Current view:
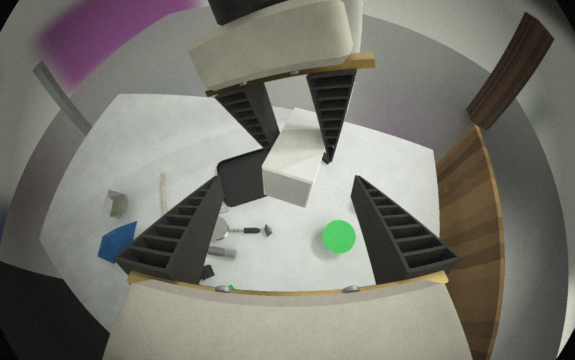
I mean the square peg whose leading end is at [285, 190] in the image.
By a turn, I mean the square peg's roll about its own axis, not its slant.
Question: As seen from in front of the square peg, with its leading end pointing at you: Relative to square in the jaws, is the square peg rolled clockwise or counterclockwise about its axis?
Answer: clockwise
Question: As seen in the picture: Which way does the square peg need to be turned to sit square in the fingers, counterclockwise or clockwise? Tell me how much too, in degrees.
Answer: 22° counterclockwise
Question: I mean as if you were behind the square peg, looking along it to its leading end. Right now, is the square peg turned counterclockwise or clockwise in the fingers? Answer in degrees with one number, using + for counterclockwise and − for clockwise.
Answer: 22
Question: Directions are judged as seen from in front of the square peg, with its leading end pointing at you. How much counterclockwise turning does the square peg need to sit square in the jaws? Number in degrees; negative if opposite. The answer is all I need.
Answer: 22
